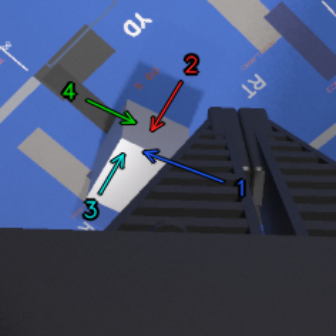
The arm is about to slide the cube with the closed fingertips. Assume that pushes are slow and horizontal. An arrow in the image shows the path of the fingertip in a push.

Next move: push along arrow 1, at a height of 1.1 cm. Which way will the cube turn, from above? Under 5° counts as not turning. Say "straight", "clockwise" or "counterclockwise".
straight
